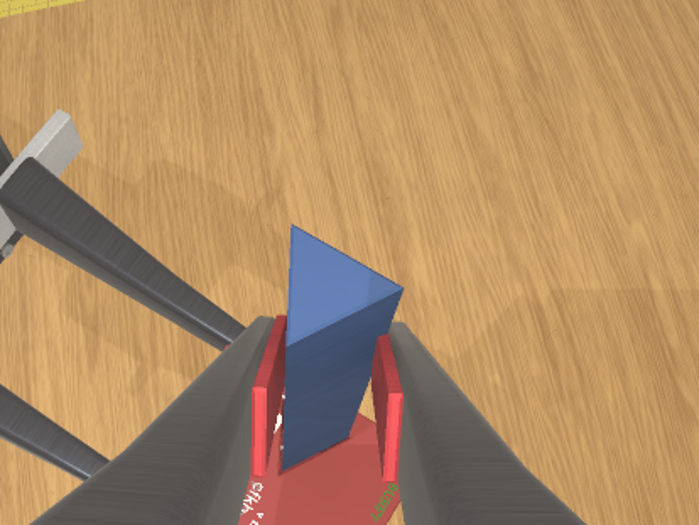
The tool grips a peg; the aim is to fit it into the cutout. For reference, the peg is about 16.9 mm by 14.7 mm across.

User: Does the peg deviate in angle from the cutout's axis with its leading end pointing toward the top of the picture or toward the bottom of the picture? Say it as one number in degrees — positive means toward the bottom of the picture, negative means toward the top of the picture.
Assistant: 0
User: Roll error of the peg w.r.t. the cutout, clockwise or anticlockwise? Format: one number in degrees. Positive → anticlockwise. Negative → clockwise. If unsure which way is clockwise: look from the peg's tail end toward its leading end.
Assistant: 0
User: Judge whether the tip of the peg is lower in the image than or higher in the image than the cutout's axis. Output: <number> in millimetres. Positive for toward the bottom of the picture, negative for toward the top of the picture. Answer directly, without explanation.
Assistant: 3
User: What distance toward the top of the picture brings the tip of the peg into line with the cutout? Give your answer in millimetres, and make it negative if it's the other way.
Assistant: 3
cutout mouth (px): [304, 436]
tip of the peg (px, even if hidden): [305, 435]
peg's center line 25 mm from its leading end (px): [309, 408]
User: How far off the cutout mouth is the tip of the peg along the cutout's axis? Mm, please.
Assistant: Can't tell exactly when looking along the axis: about 1 to 22 mm. A side view would settle it.
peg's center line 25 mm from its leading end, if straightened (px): [309, 408]
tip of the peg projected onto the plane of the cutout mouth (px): [303, 448]
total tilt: 0 degrees
